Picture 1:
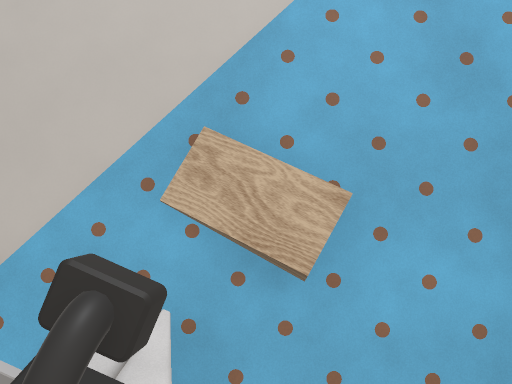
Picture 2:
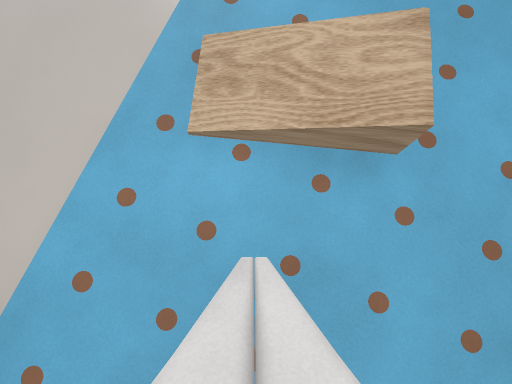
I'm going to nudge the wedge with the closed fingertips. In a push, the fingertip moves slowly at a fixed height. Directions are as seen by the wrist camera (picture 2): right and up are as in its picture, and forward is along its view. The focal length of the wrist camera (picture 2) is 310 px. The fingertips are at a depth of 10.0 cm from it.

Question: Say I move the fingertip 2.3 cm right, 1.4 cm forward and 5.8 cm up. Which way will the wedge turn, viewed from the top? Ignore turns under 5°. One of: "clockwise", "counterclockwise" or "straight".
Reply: straight
